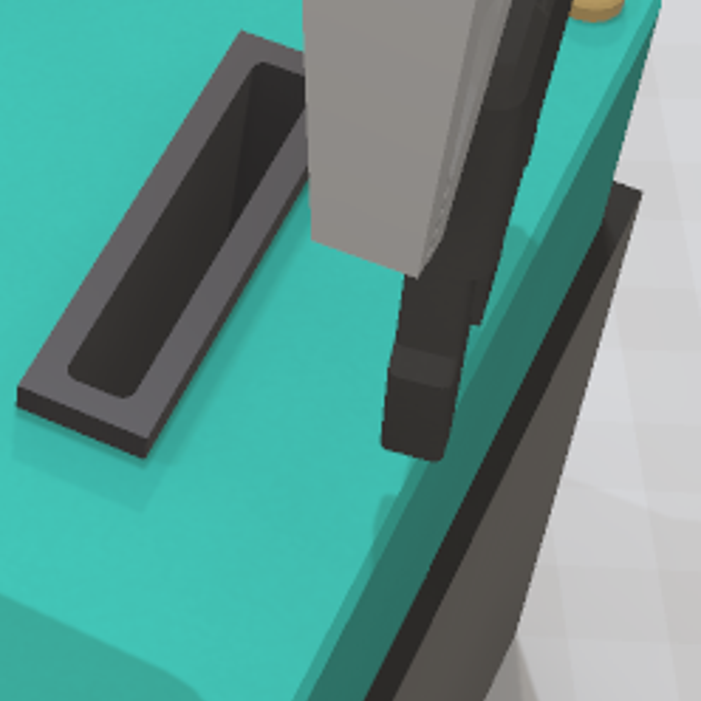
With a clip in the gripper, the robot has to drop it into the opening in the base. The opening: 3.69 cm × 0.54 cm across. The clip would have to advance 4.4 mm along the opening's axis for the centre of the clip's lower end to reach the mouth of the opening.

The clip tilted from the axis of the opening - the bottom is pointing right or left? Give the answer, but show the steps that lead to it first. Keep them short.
Bottom at (459, 287)
20 mm back along its center line: (490, 101)
If it were straight, that would be at (504, 98)
The difference has a component of 13.0 px left
At about 15.08 px/mm, that's 13.0 / 15.08 = 0.9 mm
Its top leans asin(0.9 / 20) = 3° that way, so its bottom points right
Answer: Right

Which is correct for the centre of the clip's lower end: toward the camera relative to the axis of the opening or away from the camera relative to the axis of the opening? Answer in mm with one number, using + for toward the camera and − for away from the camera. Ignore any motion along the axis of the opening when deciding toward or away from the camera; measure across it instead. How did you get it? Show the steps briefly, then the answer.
Bottom at (459, 287), opening at (196, 222)
Gap along the axis ≈ 4.4 mm
Pushed straight in, it lands at (450, 325)
Its miss has a component of 54.2 px toward the camera
Scale that way ≈ 9.92 px/mm
Offset = 54.2 / 9.92 = 5.5 mm
Answer: 5.5

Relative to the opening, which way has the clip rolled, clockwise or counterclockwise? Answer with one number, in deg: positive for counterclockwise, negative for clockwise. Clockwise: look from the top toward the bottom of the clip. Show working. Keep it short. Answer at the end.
Across its bottom, its midline runs from (429, 279) to (490, 294)
Matched to the opening, that would run from (430, 276) to (489, 297)
So it's rolled about 8° counterclockwise
Answer: 8

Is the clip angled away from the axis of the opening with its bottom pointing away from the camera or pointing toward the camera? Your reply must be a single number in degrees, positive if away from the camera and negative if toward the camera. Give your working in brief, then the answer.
Bottom at (459, 287)
20 mm back along its center line: (490, 101)
If it were straight, that would be at (504, 98)
The difference has a component of 4.7 px toward the camera
At about 10.32 px/mm, that's 4.7 / 10.32 = 0.5 mm
Its top leans asin(0.5 / 20) = 1° that way, so its bottom points away from the camera
Answer: 1

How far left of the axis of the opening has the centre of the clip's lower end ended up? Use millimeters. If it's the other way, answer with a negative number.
-19.8

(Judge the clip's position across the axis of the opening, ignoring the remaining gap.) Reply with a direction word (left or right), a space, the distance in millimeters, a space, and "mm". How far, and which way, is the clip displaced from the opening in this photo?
right 19.8 mm

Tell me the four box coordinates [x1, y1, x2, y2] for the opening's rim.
[62, 59, 320, 402]

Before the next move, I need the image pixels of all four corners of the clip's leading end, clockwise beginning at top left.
(476, 124), (535, 137), (441, 464), (377, 448)

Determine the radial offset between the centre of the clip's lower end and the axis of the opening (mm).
20.5 mm
